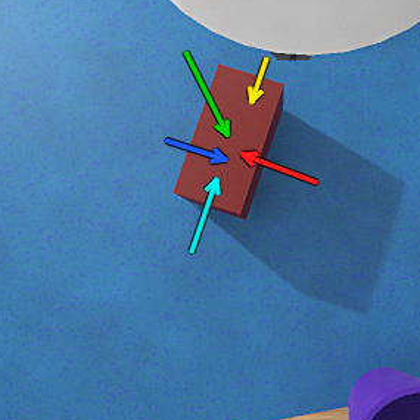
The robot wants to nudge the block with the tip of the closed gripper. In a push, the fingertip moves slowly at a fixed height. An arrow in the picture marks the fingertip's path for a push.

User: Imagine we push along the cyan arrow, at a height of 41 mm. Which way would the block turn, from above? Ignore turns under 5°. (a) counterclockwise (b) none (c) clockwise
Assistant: b

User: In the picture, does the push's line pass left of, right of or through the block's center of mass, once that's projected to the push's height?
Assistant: Through it

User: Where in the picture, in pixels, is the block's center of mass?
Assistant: (233, 146)

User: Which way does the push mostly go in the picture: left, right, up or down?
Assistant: up
